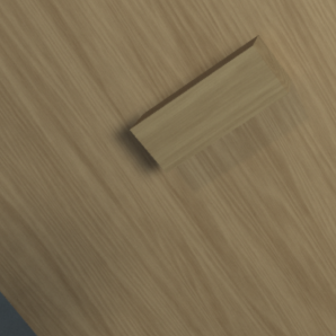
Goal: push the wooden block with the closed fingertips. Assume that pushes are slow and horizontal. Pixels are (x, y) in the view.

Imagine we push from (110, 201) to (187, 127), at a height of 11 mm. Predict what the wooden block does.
It slides along with almost no turn.
